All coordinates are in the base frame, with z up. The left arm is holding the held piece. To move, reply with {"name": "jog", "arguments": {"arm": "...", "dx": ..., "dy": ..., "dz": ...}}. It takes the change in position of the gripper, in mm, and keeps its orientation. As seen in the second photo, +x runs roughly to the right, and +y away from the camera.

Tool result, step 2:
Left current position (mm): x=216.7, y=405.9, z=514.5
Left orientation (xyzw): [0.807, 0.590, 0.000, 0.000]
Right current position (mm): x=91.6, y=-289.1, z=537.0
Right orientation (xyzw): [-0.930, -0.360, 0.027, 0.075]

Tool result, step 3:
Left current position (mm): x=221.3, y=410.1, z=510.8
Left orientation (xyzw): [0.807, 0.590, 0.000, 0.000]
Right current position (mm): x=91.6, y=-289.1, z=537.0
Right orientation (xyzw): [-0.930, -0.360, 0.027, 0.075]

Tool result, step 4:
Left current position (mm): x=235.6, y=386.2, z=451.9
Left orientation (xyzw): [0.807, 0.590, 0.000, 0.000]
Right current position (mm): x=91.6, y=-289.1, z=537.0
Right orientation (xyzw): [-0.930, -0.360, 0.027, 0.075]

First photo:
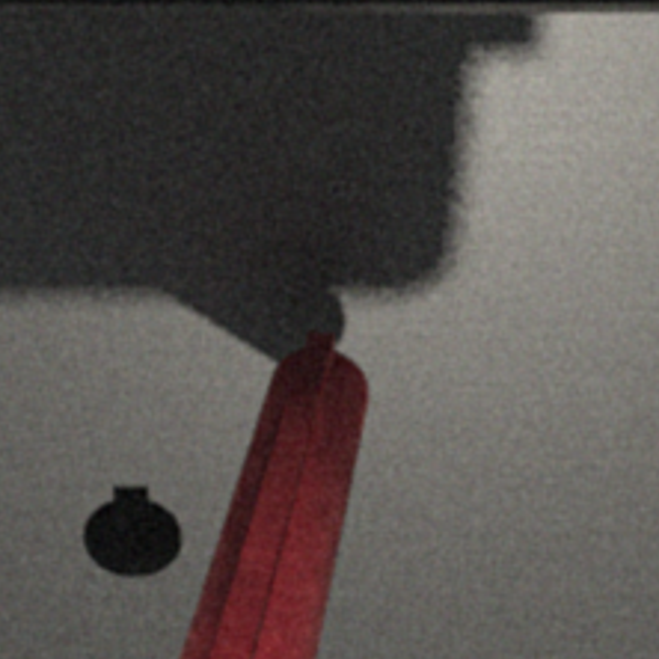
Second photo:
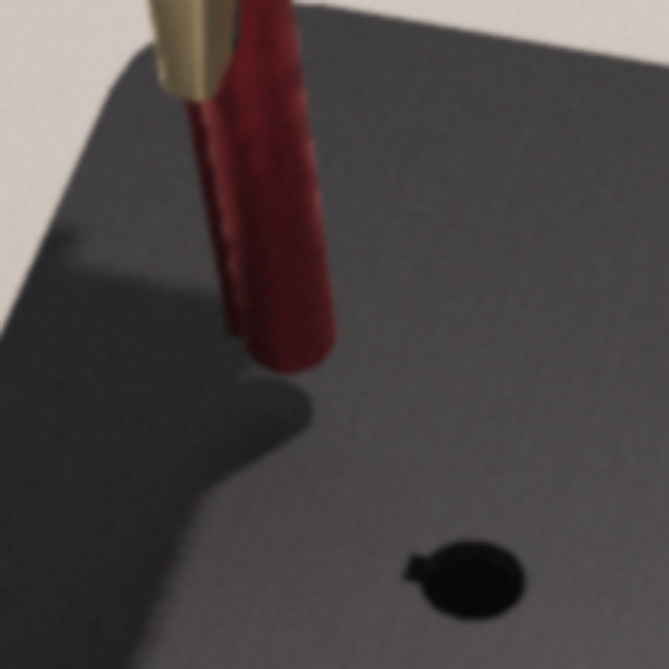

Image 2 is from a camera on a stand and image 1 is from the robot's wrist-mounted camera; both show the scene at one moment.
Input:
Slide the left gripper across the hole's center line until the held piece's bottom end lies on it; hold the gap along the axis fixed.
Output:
{"name": "jog", "arguments": {"arm": "left", "dx": 16.0, "dy": -23.2, "dz": 0.0}}
